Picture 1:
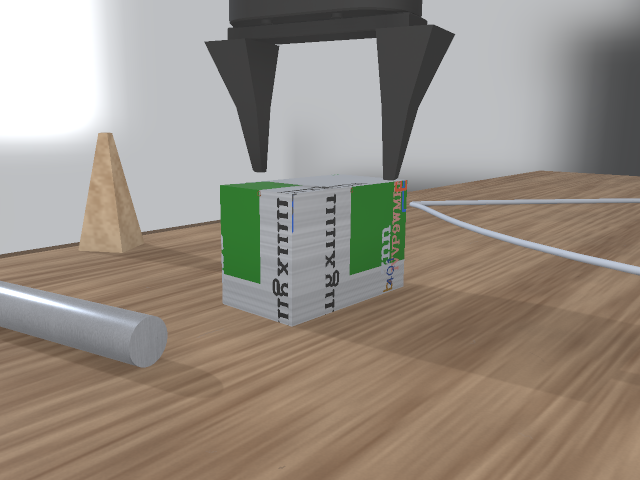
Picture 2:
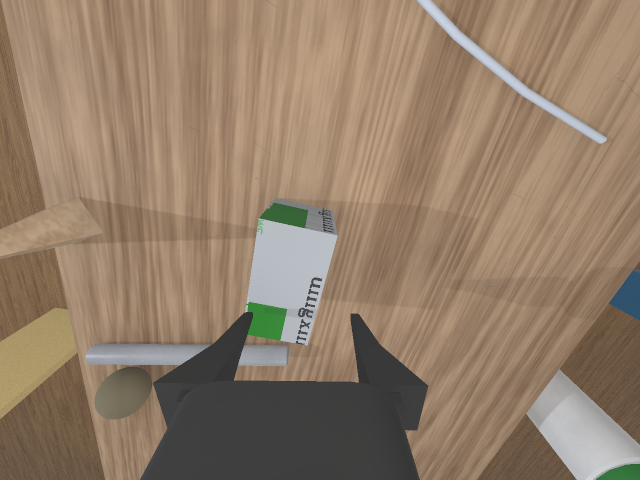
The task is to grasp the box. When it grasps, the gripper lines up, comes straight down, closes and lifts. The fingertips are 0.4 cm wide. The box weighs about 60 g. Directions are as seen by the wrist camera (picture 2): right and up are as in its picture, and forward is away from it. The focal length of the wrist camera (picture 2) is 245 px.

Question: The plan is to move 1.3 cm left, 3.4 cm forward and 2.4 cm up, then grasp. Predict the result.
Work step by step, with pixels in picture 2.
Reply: Open fingertips: (248, 270) and (328, 271)
Their height above the table: 2.2 cm
Way in: clear.
The fingers overlap it by 3.6 cm from their tips.
Width at the pads: 5.0 cm
Once gripped, the pads press on it about 10° from head-on.
Weight: about 60 g
Center of mass: (290, 267), 0.7 cm horizontally from the middle of where it's gripped
The pads can hold that.
Answer: It's held firmly, and lifts cleanly.
